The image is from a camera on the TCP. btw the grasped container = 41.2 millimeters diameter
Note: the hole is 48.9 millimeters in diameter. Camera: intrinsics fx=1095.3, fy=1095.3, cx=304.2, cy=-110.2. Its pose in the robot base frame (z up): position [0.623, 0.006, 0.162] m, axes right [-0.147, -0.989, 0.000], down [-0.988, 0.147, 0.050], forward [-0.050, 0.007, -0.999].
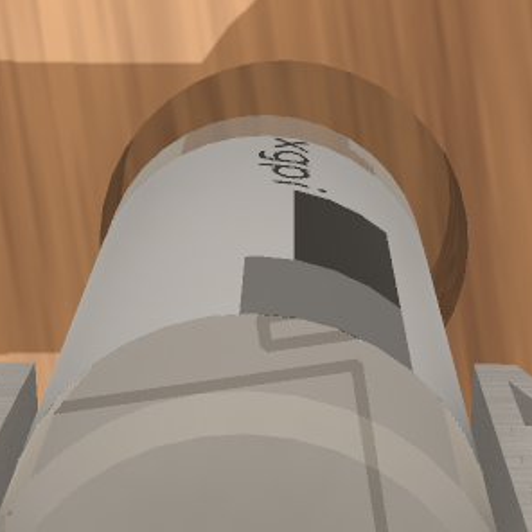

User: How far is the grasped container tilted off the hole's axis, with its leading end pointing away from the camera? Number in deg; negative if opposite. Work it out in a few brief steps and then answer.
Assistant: If it were straight, the grasped container would be seen about 22° from end-on
It's seen about 26° from end-on
Its back end leans 26 - 22 = 4° away from the camera, so its leading end points toward the camera
Final answer: -4

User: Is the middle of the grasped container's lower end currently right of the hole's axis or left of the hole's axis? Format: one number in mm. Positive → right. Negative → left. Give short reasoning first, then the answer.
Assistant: Leading end at (264, 261), hole at (283, 242)
Gap along the axis ≈ 1.5 mm
Pushed straight in, it lands at (265, 257)
Its miss has a component of 17.6 px left
Scale that way ≈ 7.54 px/mm
Offset = 17.6 / 7.54 = 2.3 mm
Final answer: -2.3

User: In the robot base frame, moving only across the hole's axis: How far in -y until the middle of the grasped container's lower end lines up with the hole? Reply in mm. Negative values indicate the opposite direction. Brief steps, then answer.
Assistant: Move right ≈ 2.3 mm, along [-0.22, -0.98, 0.00]
Move away from the camera ≈ -2.1 mm, along [-0.98, 0.22, 0.00]
y: 2.3 × -0.98 + -2.1 × 0.22 = -2.7 mm
Final answer: +2.7

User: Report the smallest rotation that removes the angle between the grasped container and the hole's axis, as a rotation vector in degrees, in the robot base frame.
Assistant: [0, 4, 0]

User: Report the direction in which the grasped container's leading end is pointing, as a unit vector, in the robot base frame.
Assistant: [0.07, 0.00, -1.00]

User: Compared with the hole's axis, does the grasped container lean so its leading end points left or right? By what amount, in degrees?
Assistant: left, 1°

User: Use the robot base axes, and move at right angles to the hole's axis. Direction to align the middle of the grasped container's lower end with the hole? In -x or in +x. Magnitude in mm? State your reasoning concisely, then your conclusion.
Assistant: Move right ≈ 2.3 mm, along [-0.22, -0.98, 0.00]
Move away from the camera ≈ -2.1 mm, along [-0.98, 0.22, 0.00]
x: 2.3 × -0.22 + -2.1 × -0.98 = 1.6 mm
Final answer: +x, 1.6 mm

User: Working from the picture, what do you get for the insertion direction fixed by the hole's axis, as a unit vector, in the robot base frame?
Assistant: [0.00, 0.00, -1.00]

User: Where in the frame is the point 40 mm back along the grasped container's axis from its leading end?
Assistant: (253, 455)

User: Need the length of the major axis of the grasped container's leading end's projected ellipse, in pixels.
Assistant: 282 px

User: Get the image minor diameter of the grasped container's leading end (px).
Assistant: 267 px

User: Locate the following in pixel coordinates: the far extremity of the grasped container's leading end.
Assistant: (255, 393)

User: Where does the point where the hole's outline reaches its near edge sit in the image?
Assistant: (296, 60)

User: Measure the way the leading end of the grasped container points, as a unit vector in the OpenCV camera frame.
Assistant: [-0.01, -0.12, 0.99]

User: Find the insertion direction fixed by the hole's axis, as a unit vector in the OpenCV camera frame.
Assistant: [0.00, -0.05, 1.00]

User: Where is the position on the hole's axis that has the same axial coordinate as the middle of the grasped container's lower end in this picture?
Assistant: (283, 247)

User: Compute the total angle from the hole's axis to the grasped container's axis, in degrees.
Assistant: 4°
